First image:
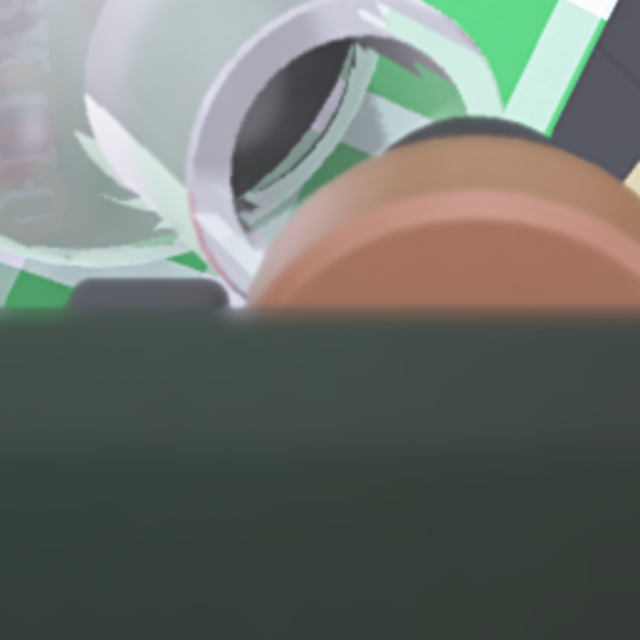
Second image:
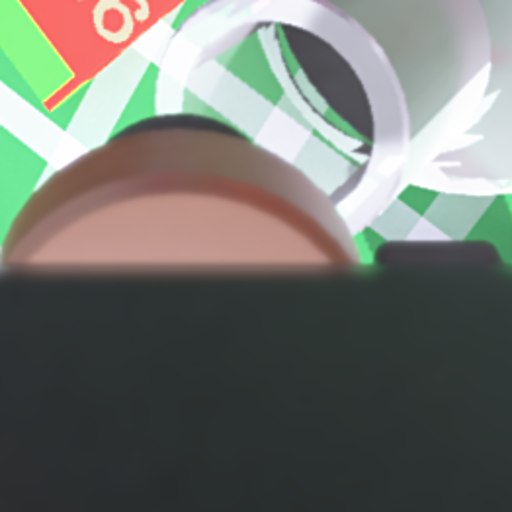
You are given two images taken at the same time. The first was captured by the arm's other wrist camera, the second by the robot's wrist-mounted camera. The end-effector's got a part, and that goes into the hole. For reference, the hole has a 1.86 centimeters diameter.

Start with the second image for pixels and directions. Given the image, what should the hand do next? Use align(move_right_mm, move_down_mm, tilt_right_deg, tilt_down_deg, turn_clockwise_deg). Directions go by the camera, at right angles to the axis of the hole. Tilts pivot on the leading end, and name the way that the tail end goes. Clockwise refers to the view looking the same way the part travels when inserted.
align(-0.1, -1.0, -27, 1, 0)
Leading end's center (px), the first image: x=475, y=237
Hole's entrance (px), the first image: x=354, y=163
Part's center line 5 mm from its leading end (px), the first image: x=475, y=268
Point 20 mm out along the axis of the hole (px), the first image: x=482, y=256
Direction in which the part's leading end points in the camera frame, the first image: [0.00, -0.32, 0.95]
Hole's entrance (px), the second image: x=275, y=121
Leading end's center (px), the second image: x=178, y=208
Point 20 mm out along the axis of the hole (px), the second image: x=173, y=200
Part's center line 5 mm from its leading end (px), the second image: x=178, y=233
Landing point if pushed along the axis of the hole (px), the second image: x=275, y=132
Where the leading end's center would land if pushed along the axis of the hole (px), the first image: x=353, y=149
